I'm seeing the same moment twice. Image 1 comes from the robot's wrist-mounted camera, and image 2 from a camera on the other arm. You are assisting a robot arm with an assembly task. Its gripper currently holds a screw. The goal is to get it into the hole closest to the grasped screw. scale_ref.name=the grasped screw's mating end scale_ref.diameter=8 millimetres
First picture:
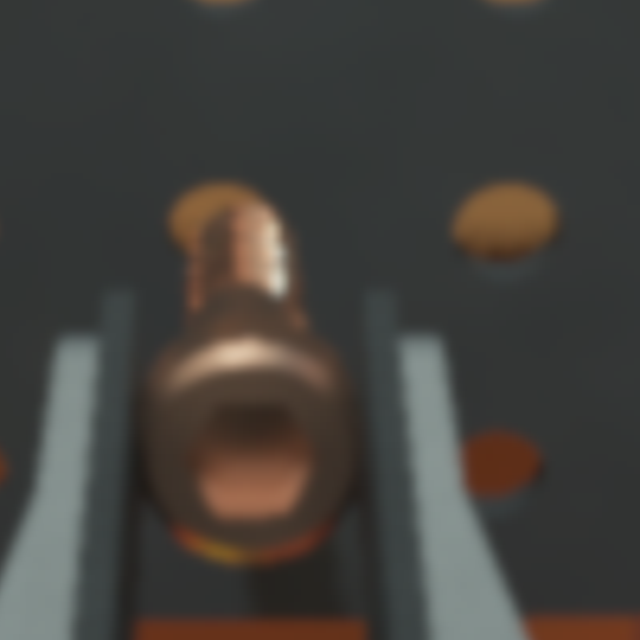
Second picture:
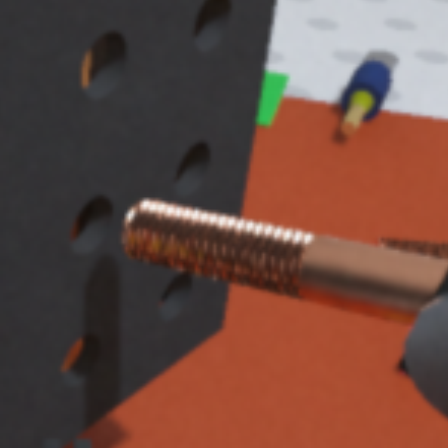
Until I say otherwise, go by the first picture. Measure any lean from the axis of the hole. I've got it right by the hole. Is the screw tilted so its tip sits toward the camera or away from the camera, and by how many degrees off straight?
Tip away from the camera, 13°
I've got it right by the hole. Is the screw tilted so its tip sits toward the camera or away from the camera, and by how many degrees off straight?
Tip away from the camera, 13°
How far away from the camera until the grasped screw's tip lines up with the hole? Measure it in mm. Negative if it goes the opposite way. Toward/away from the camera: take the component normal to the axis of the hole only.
1.5
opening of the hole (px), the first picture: (222, 234)
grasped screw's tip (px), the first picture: (243, 252)
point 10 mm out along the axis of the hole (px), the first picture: (218, 291)
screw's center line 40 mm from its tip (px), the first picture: (248, 407)
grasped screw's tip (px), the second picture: (139, 229)
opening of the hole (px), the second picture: (92, 225)
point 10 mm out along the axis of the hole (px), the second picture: (152, 255)
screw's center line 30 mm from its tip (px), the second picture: (355, 277)
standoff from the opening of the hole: 6.4 mm
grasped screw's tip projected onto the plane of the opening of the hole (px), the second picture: (101, 211)
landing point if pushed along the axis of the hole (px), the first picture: (244, 217)
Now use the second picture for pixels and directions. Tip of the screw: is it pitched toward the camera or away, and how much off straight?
Away, 7°
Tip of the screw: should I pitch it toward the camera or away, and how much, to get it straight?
Toward, 7°
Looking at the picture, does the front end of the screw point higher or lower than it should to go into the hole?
lower
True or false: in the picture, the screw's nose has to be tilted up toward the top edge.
True
